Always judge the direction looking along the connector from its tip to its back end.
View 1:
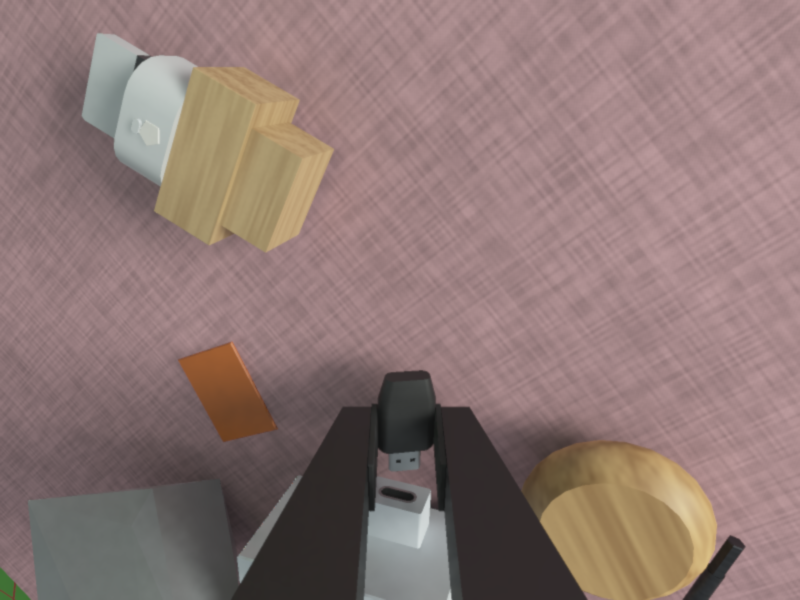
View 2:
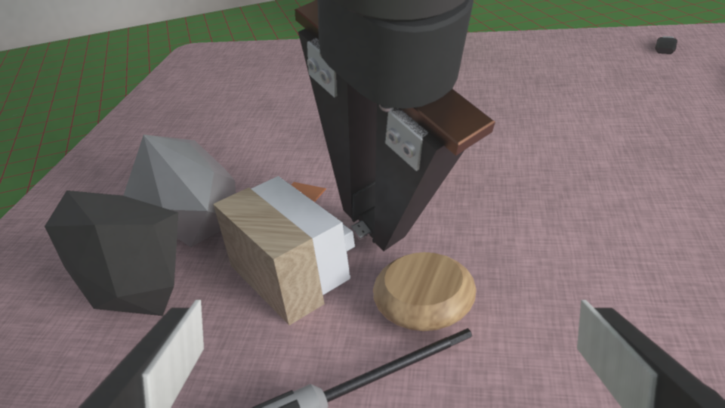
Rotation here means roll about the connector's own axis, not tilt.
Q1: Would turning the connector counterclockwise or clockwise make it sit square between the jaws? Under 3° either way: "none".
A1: Counterclockwise

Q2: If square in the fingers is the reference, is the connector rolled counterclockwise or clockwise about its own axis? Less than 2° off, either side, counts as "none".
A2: Clockwise
